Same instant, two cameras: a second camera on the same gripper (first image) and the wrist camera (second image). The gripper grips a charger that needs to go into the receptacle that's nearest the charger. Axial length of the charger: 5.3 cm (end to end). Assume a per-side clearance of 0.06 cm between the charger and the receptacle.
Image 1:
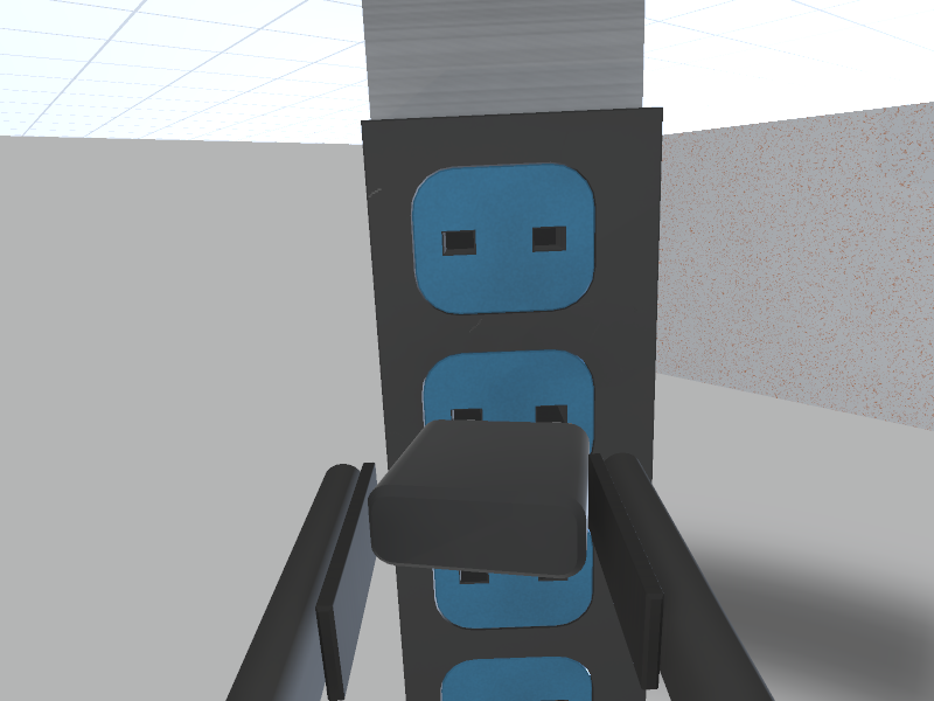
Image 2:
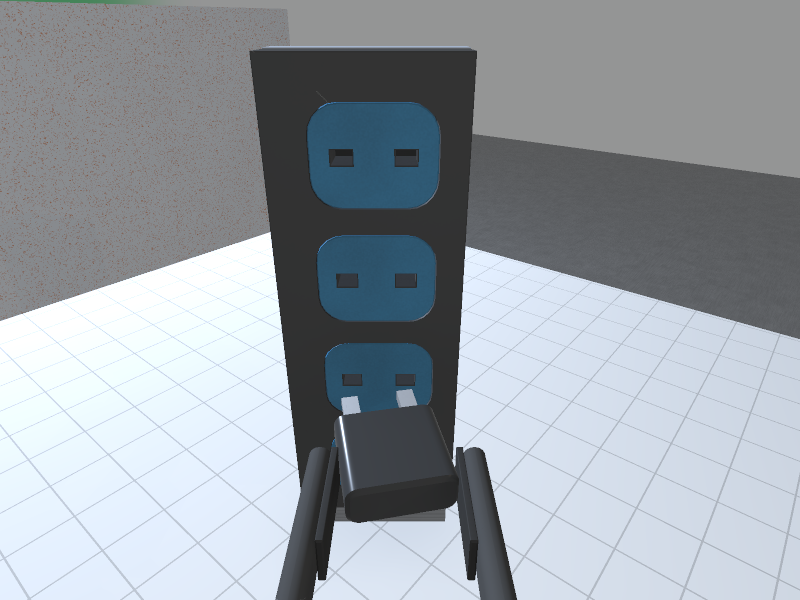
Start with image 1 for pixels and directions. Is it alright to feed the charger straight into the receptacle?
No. Tilt the charger's back end 11° right and 3° away from the camera, pivoting on its tip. Move the charger 0.6 mm left and 0.8 mm away from the camera. Then guide it straight in.
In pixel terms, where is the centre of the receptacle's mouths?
(509, 417)
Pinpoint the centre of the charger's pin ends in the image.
(513, 428)
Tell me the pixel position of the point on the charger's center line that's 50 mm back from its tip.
(474, 526)
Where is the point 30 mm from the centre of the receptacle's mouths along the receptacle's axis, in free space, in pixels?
(518, 465)
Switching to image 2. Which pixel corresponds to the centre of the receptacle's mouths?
(378, 380)
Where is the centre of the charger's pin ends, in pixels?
(376, 396)
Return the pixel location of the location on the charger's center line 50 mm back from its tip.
(402, 495)
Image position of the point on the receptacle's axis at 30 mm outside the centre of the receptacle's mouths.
(375, 428)
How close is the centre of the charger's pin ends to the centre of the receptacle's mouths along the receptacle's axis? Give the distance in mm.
10.1 mm
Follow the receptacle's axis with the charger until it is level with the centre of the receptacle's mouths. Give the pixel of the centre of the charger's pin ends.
(377, 381)
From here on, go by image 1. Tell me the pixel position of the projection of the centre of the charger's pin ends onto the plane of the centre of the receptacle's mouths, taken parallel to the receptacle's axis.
(510, 414)
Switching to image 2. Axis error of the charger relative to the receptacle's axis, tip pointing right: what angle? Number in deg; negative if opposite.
-12
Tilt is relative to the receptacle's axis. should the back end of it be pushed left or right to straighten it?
left
